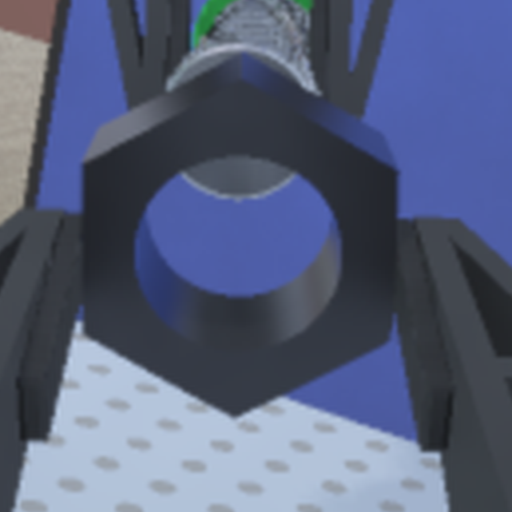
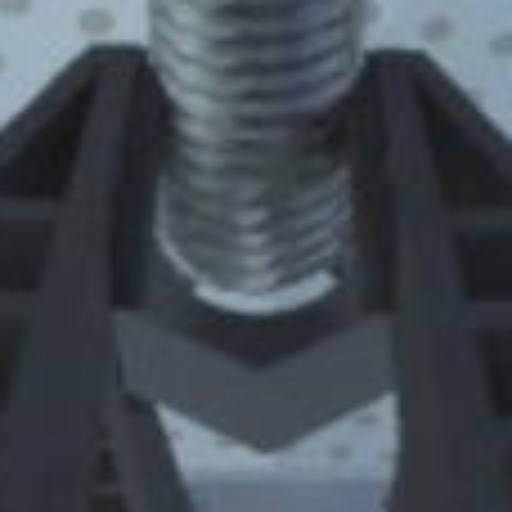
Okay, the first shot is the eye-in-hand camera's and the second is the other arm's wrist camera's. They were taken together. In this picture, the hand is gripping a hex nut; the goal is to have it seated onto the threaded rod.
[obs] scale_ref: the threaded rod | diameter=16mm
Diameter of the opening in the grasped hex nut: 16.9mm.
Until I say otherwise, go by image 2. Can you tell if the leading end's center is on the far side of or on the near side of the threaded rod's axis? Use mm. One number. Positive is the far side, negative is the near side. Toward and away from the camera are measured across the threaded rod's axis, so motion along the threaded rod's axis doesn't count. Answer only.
7

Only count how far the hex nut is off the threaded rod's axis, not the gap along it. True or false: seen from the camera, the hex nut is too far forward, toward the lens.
False

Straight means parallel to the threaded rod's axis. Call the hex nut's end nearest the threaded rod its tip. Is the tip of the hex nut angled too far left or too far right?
Too far left

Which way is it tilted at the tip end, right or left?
left
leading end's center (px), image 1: [239, 209]
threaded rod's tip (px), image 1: [238, 123]
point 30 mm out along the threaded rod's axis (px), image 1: [213, 194]
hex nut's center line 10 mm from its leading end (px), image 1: [238, 242]
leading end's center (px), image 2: [261, 236]
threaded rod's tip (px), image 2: [253, 228]
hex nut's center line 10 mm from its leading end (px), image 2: [265, 303]
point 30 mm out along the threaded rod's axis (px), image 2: [249, 433]
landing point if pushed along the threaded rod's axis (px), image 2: [263, 172]
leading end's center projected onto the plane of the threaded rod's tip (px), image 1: [244, 189]

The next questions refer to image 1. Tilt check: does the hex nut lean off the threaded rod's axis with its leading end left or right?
left
